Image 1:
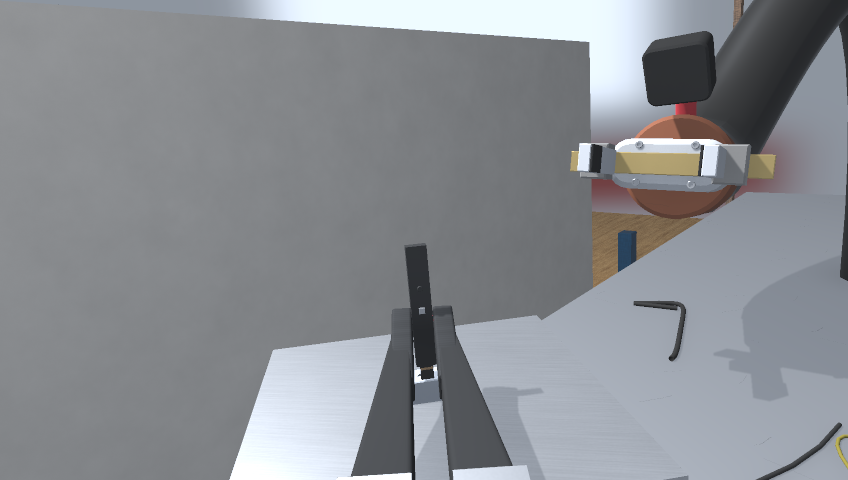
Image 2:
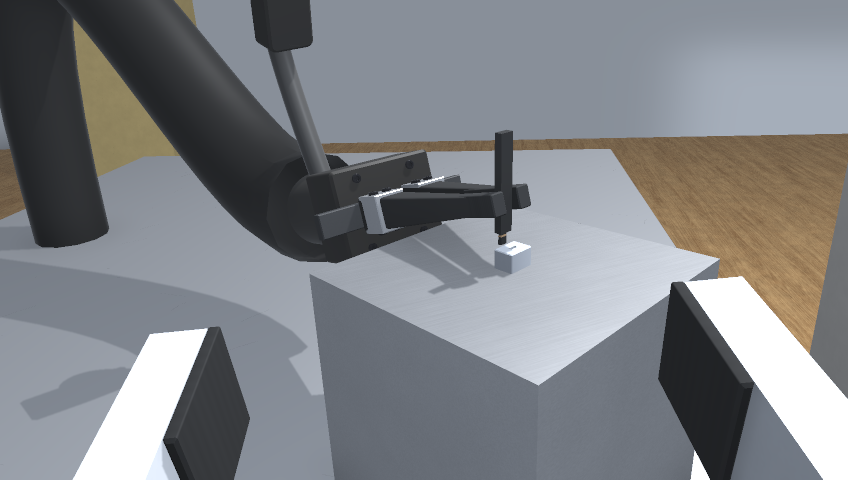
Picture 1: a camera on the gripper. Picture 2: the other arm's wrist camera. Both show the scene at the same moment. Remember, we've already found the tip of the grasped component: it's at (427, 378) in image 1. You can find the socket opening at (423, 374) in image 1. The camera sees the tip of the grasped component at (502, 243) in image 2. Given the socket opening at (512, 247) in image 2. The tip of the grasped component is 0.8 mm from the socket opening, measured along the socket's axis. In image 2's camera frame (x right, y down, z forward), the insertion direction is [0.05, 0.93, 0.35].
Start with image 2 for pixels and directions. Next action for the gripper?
Shift the grasped component 4.2 mm to the right and 2.4 mm toward the viewer. Then guide it straight in.
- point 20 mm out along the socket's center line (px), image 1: (418, 323)
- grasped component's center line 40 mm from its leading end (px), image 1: (417, 270)
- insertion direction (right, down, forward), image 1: [0.08, 0.97, 0.23]
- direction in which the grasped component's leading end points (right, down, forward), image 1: [0.09, 0.97, 0.21]
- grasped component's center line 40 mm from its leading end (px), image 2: (503, 153)
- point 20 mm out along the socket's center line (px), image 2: (513, 203)
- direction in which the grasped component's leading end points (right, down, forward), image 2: [0.03, 0.93, 0.36]
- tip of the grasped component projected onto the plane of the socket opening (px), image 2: (502, 245)
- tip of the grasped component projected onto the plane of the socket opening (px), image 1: (427, 380)
